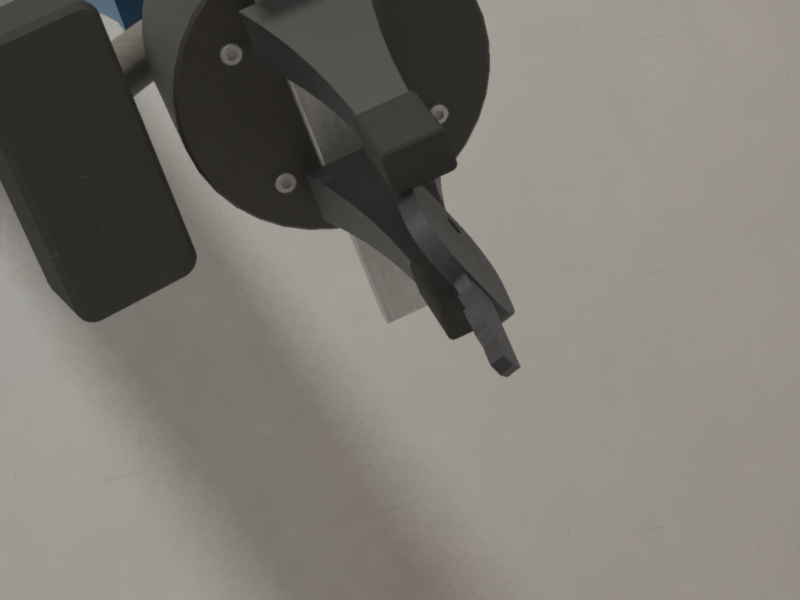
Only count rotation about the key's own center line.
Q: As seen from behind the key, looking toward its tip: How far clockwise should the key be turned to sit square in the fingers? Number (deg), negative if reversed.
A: -20
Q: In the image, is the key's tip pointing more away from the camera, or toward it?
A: Toward
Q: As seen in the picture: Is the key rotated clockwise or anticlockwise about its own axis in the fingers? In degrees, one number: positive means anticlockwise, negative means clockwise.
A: +20
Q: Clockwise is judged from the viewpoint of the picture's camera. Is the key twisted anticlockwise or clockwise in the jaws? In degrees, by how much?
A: Anticlockwise, 20°
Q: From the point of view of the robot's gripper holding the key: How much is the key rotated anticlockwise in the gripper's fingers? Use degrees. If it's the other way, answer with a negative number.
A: -20
